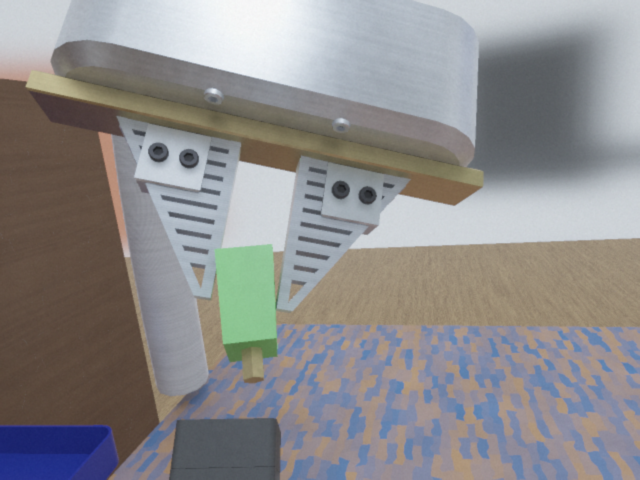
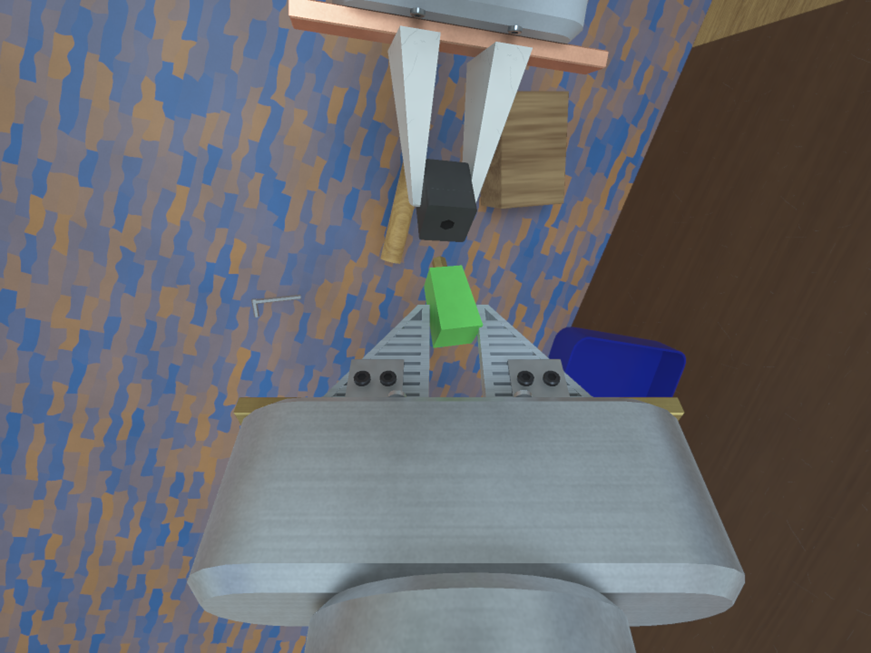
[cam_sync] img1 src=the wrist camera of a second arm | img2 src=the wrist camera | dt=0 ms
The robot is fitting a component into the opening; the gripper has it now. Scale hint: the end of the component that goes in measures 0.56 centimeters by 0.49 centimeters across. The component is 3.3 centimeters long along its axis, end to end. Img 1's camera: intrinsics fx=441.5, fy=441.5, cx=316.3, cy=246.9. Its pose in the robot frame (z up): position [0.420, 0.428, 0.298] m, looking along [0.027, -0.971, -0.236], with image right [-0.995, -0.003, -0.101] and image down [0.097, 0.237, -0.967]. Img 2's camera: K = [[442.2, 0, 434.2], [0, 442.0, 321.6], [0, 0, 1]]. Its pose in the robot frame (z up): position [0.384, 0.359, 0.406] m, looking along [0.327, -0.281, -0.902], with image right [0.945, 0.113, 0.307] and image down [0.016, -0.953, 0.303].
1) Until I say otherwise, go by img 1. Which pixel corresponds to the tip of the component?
(253, 380)
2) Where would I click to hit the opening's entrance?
(233, 426)
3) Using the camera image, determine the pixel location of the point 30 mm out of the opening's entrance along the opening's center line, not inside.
(242, 295)
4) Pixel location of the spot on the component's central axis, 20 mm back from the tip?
(249, 304)
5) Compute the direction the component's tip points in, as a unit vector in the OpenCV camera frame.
[0.14, 0.83, -0.53]
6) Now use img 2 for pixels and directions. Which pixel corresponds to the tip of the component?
(438, 259)
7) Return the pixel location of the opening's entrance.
(447, 224)
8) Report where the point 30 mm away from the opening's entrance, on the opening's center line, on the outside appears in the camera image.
(456, 290)
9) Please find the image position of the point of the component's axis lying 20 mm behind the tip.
(449, 305)
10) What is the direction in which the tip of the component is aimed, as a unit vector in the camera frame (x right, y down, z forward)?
[-0.20, -0.89, 0.40]
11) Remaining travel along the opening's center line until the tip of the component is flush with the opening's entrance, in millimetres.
11.4 mm
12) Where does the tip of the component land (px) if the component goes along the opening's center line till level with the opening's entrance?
(435, 236)
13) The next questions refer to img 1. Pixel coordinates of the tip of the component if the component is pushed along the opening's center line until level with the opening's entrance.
(251, 431)
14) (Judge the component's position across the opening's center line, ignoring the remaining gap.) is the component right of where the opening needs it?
yes
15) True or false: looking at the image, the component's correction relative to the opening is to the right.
False
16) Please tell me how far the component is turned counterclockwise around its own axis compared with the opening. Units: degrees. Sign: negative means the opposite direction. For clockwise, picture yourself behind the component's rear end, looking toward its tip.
2
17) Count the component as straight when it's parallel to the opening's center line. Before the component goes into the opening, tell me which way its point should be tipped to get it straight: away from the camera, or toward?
Away
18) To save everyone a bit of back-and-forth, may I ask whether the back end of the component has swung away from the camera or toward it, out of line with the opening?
Away
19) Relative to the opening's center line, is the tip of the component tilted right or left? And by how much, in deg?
6° right
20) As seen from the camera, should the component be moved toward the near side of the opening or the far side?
near
